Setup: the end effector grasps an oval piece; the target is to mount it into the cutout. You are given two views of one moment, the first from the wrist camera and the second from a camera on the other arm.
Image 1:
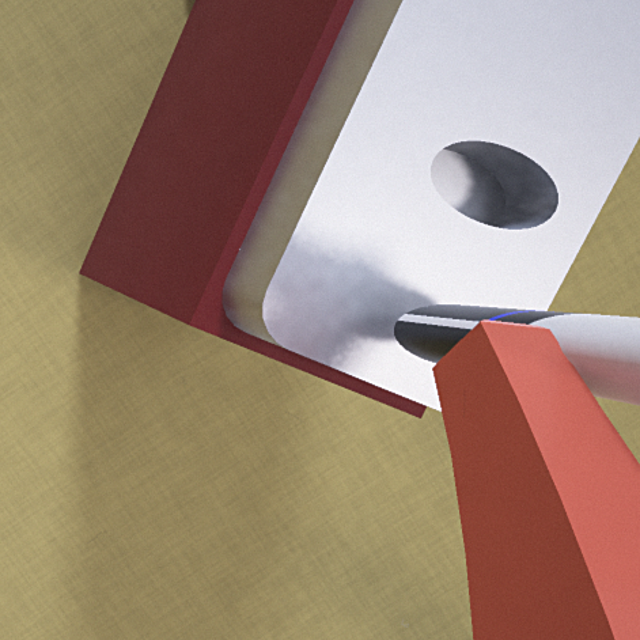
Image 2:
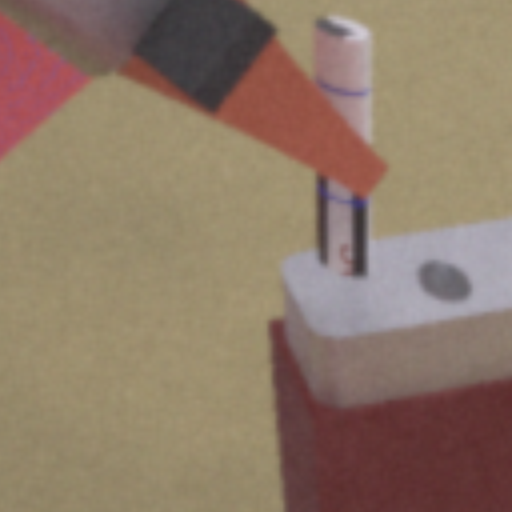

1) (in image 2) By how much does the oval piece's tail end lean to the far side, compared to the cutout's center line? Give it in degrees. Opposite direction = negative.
4
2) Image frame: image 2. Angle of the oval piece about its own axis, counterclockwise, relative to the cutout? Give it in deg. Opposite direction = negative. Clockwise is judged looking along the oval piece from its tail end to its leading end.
15
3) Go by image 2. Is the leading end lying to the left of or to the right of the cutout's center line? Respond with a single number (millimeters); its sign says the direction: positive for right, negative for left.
-20.0
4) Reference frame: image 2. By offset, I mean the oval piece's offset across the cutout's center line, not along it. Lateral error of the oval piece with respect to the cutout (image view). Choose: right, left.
Left
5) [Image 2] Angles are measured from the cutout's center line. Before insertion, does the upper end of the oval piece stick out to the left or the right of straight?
right
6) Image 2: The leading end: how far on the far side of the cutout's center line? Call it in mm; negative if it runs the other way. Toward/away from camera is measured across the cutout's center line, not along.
-5.1
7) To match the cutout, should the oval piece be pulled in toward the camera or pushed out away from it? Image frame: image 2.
Pushed out
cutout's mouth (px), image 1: (494, 185)
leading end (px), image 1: (457, 335)
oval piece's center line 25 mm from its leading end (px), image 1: (623, 358)
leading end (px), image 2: (343, 263)
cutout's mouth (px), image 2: (444, 281)
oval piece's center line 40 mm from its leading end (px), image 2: (341, 69)
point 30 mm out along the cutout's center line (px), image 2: (441, 146)
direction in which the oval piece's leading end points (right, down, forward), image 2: [-0.03, 0.91, 0.42]
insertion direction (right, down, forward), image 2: [0.00, 0.88, 0.48]
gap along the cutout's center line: 7.8 mm
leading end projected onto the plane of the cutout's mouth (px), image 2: (345, 297)
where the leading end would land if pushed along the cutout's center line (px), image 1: (420, 326)
